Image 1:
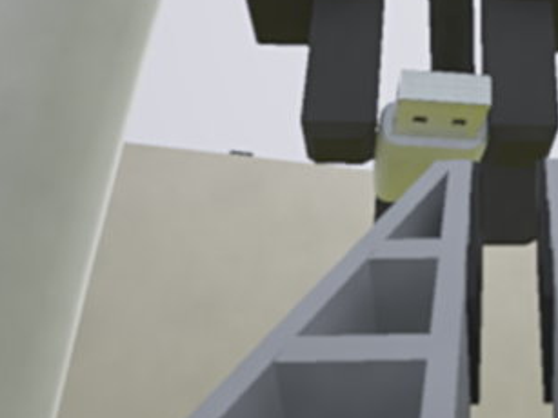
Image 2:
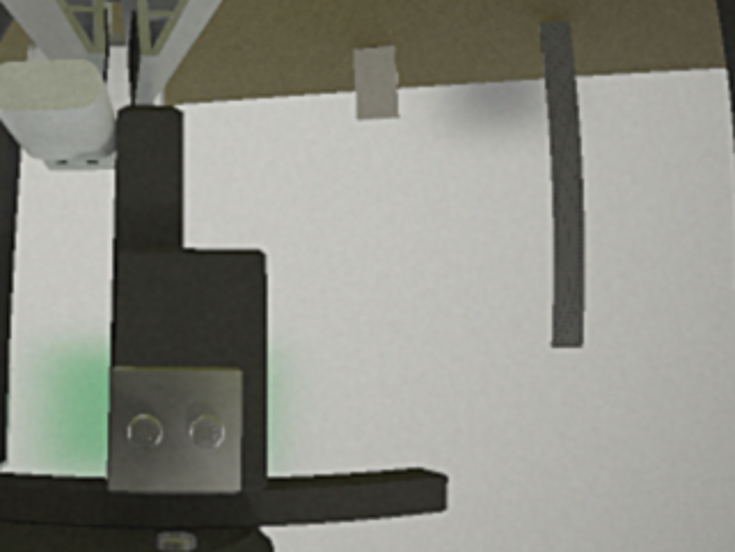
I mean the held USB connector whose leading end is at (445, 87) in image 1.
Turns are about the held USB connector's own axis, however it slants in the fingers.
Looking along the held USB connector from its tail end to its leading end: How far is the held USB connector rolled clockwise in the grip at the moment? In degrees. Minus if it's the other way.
-1.1
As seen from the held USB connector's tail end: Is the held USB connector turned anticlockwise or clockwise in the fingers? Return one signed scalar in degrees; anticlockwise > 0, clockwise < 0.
1.1
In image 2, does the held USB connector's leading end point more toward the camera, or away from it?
Away
